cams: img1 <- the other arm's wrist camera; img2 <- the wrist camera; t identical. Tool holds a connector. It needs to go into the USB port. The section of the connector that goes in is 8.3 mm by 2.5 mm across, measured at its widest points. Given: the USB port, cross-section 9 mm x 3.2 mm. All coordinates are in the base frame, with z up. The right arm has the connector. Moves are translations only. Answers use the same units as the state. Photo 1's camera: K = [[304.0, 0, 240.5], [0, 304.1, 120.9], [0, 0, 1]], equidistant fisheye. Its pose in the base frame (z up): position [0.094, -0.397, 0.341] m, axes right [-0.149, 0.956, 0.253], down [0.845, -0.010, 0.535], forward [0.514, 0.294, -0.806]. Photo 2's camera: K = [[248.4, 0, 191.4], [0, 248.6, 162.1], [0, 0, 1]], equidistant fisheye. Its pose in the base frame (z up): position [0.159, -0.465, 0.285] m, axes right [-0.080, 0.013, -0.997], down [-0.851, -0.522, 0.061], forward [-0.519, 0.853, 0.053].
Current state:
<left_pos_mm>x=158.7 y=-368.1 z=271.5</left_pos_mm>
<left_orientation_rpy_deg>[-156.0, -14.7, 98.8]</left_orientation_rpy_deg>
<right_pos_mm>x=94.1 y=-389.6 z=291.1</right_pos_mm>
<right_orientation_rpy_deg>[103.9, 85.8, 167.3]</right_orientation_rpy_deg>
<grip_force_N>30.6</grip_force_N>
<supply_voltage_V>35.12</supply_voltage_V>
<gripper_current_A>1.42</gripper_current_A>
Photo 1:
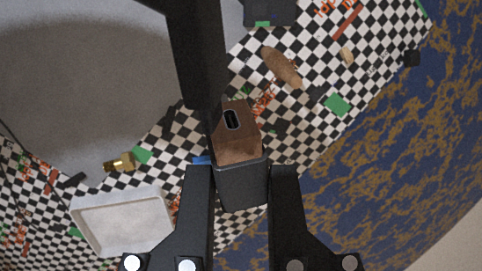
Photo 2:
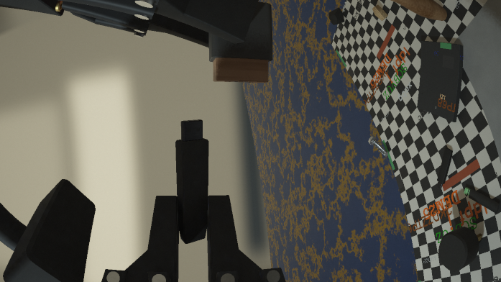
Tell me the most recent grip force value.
30.6 N
